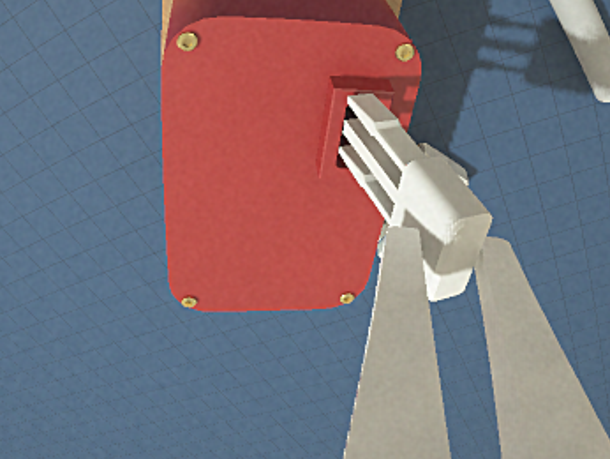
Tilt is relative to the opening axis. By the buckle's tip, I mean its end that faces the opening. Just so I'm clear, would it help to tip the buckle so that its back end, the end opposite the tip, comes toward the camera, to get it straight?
Yes
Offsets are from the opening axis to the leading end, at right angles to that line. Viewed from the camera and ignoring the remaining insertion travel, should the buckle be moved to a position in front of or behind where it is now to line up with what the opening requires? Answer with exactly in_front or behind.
behind
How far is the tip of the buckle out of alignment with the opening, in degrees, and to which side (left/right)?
12.7 degrees, left
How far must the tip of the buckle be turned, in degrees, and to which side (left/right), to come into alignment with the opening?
12.7 degrees, right
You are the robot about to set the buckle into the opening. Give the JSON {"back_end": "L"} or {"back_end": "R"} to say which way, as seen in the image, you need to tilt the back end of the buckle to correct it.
{"back_end": "L"}
